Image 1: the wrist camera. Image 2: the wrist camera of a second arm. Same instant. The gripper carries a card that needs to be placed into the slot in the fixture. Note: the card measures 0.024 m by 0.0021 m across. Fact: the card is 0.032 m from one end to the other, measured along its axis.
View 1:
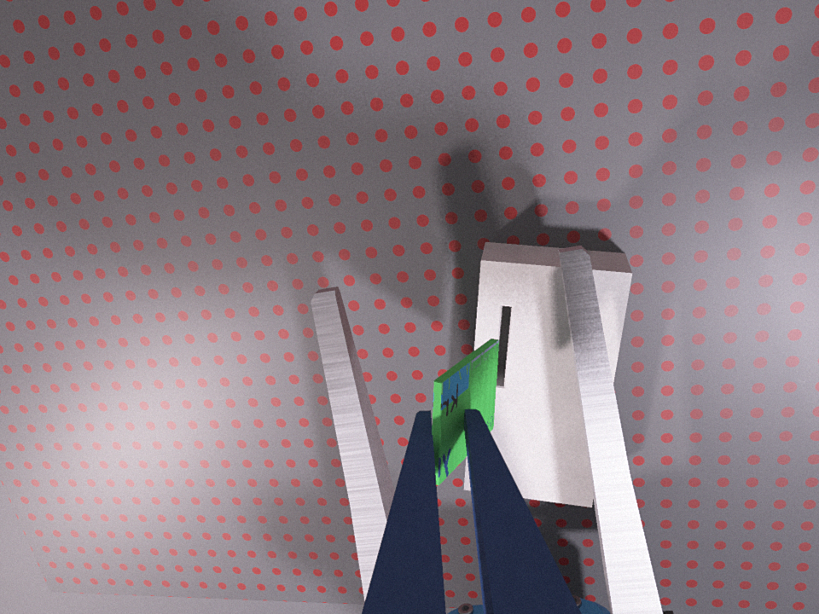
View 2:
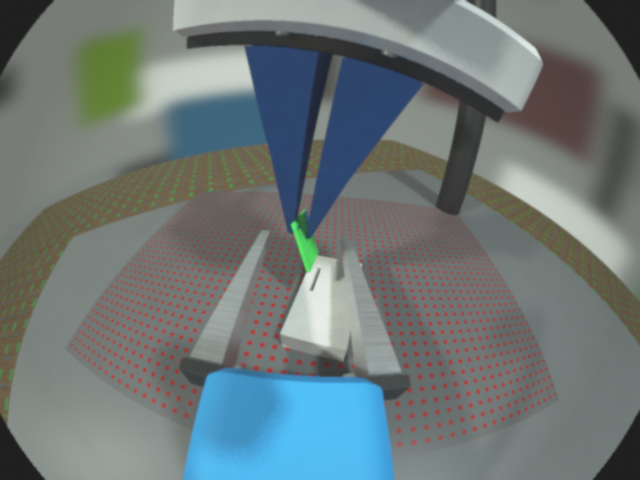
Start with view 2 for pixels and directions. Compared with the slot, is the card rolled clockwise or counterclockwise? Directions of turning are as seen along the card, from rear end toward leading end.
Counterclockwise
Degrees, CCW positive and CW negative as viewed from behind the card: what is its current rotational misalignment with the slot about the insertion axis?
3°
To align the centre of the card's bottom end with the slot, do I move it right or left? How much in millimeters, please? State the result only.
2.1 mm right
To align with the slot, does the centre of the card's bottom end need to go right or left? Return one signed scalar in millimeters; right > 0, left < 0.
2.1
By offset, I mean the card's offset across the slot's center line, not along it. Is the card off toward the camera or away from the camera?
toward the camera
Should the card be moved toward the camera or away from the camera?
away from the camera
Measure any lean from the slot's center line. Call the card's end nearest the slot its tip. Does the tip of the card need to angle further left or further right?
Further left
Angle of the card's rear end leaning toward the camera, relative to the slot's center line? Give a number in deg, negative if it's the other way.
-11
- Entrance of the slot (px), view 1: (502, 347)
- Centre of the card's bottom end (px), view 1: (492, 383)
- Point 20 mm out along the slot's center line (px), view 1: (498, 384)
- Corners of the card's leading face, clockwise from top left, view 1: (491, 338), (499, 339), (493, 428), (486, 426)
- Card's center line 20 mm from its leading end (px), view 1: (459, 413)
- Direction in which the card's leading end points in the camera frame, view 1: [0.48, -0.24, 0.84]
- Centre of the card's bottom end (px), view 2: (313, 262)
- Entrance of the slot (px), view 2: (315, 278)
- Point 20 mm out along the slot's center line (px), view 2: (316, 256)
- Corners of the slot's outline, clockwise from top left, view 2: (318, 266), (321, 267), (312, 291), (309, 290)
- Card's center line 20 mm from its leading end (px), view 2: (304, 234)
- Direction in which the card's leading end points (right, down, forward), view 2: [0.25, 0.88, 0.42]
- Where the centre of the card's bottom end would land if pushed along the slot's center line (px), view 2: (312, 279)
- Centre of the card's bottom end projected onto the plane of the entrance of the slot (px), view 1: (496, 354)
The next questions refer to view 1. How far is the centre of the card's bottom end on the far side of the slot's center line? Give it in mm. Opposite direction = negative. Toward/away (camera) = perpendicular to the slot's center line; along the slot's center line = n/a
2.3
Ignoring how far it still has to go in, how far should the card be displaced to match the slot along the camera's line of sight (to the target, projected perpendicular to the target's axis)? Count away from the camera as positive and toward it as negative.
-2.3 mm
